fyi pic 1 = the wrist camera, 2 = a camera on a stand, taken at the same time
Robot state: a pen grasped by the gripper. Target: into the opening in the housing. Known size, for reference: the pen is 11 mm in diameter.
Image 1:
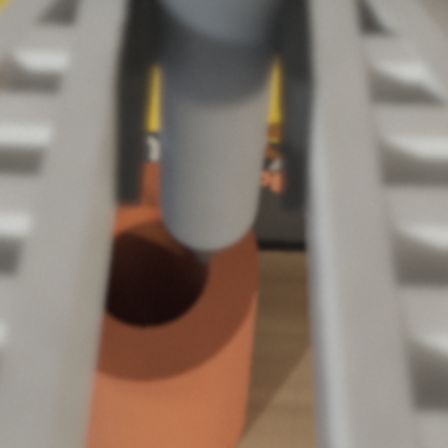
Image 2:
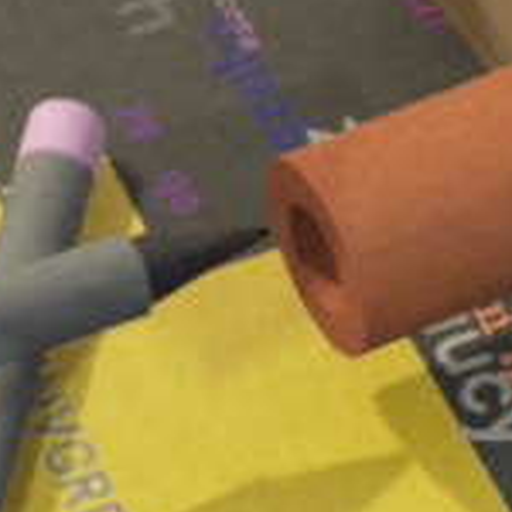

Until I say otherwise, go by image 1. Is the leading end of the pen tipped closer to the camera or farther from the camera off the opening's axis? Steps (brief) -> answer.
If it were straight, the pen would be seen about 24° from end-on
It's seen about 19° from end-on
Its rear end leans 24 - 19 = 5° closer to the camera, so its leading end points farther from the camera
Answer: Farther
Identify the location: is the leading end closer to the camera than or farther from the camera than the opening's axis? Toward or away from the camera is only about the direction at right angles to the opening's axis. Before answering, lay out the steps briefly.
Image 1: leading end at (205, 259), opening at (148, 265)
Image 2: leading end at (267, 230), opening at (315, 258)
Let g be the gap along the axis, d the offset away from image 1's camera, and s the offset to the right in image 1
s ≈ 7.0 mm
In image 1 it looks 0.2 mm out along the axis: 0.4 g + 0.92 d - 0.05 s = 0.2
In image 2 it looks 4.3 mm out along the axis: 0.96 g + 0.21 d + 0.2 s = 4.3
Solving: g = 3.2 mm, d = -0.8 mm
Answer: Closer
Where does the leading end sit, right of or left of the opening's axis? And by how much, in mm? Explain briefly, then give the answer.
Leading end at (205, 259), opening at (148, 265)
Gap along the axis ≈ 3.2 mm
Pushed straight in, it lands at (204, 270)
Its miss has a component of 56.0 px right
Scale that way ≈ 8.04 px/mm
Offset = 56.0 / 8.04 = 7.0 mm
Answer: Right, 7.0 mm
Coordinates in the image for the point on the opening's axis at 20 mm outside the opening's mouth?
(145, 190)
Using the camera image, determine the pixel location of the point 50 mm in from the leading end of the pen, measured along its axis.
(215, 72)
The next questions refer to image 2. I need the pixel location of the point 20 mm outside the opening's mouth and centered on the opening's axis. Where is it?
(174, 316)
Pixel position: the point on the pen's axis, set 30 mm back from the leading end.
(53, 301)
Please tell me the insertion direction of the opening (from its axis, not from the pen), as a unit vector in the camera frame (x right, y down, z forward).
[0.88, -0.37, 0.31]
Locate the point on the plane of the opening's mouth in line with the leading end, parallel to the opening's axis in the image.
(290, 221)
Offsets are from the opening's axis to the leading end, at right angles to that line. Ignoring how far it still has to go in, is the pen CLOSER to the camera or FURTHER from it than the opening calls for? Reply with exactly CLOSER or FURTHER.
FURTHER
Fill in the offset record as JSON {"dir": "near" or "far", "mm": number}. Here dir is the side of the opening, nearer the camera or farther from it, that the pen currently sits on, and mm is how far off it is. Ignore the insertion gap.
{"dir": "far", "mm": 4.1}
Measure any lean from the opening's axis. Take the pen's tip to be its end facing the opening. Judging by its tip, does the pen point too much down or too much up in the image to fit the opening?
down
